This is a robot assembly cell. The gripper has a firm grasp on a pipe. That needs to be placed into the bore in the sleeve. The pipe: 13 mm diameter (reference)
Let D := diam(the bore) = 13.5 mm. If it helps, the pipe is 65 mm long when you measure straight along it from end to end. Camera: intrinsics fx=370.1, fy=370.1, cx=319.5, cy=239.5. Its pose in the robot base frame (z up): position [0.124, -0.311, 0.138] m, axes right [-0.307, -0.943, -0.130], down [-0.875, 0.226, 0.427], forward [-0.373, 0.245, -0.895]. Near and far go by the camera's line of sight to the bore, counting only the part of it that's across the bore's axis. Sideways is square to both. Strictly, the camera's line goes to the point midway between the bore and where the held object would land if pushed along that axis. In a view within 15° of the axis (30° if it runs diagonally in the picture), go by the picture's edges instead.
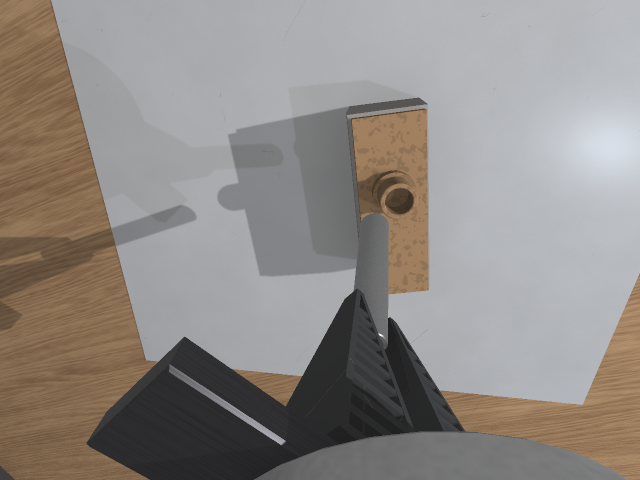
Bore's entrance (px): [399, 201]
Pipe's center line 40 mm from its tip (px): [371, 287]
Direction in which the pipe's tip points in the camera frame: [0.15, -0.63, 0.77]
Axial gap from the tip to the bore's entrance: 11.7 mm
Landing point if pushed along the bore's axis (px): [371, 216]
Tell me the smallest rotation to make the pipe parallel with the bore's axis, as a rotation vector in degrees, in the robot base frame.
[11, 11, 1]
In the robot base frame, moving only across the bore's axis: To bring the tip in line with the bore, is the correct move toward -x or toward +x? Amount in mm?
+x, 3.1 mm
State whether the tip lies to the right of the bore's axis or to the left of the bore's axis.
Left
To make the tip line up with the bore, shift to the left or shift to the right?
Right
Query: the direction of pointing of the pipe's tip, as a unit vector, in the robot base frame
[0.22, -0.09, -0.97]
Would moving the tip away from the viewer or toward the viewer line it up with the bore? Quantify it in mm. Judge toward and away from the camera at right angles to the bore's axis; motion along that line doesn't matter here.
Toward, 1.4 mm
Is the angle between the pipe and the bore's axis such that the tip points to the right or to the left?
Right
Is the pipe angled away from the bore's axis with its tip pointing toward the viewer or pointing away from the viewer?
Toward
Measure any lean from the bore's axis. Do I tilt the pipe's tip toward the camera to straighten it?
No.
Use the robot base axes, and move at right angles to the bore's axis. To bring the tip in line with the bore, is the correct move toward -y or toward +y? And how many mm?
-y, 14.3 mm
